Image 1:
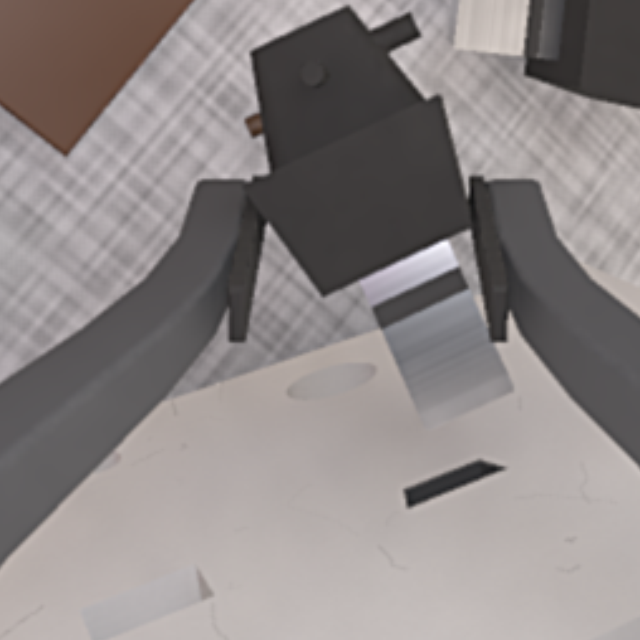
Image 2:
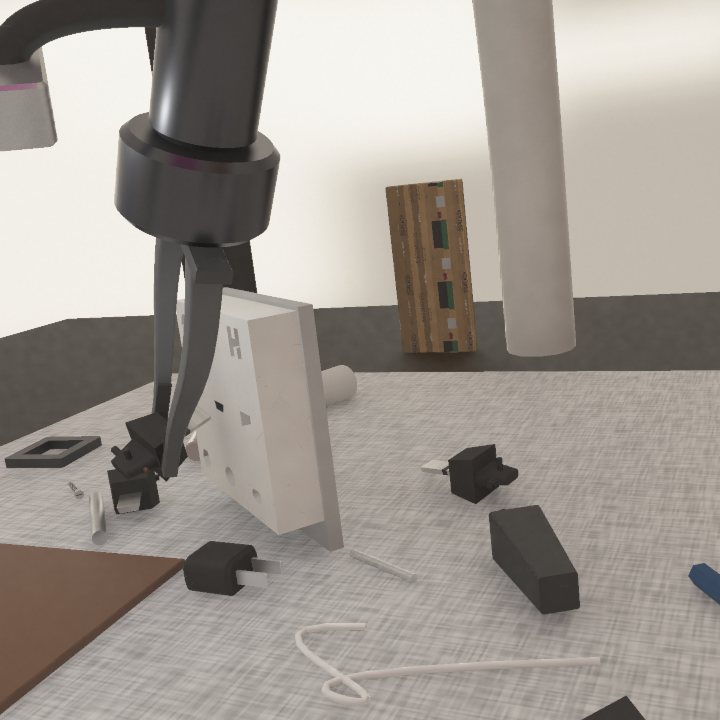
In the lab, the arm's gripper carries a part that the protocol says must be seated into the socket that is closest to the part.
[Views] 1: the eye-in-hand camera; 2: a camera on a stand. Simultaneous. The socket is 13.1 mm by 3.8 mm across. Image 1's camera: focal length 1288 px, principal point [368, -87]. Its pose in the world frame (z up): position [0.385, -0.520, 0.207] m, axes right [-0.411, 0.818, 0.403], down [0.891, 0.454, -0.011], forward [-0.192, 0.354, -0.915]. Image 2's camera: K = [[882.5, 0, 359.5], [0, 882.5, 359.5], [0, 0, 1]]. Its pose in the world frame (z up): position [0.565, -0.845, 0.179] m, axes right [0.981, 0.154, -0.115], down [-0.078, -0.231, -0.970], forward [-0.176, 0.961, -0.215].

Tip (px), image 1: [471, 408]
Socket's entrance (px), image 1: [450, 481]
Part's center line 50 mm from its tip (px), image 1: [307, 46]
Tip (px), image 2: [204, 412]
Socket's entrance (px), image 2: [219, 406]
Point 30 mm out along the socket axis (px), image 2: [162, 420]
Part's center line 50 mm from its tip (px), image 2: [123, 467]
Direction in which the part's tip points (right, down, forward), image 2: [0.71, -0.51, 0.48]
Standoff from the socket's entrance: 0.0063 m
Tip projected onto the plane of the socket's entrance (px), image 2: [216, 409]
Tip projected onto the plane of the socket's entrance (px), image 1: [479, 456]

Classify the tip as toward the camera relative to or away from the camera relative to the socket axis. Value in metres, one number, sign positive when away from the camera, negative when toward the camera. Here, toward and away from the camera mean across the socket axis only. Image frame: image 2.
+0.0062

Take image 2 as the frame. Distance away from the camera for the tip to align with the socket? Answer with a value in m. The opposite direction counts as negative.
-0.0062

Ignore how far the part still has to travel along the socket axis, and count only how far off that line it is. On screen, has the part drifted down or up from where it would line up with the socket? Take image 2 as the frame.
Down

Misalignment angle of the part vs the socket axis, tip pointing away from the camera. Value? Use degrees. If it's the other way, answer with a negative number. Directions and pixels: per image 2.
+4

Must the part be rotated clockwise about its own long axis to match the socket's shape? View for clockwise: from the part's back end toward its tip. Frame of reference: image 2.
No

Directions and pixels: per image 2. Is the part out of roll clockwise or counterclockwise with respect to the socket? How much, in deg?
Clockwise, 25°

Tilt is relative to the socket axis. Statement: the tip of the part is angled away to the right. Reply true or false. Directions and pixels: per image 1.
true
